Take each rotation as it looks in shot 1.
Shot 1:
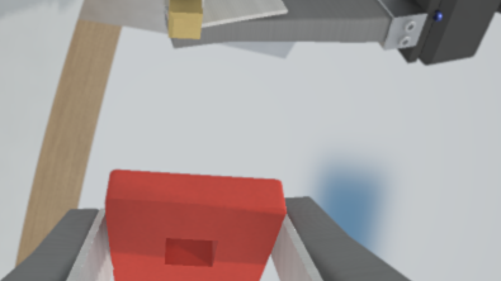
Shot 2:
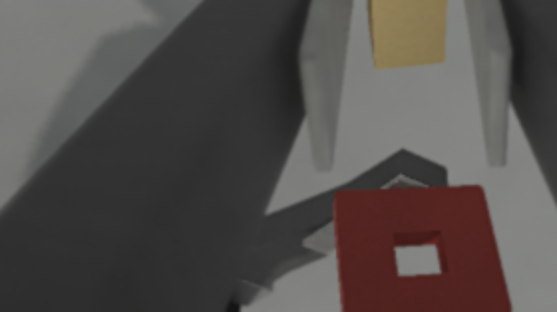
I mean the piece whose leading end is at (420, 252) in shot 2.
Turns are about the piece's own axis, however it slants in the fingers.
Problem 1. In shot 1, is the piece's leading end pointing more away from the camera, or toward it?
away

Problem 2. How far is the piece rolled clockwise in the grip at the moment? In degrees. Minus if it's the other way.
+7
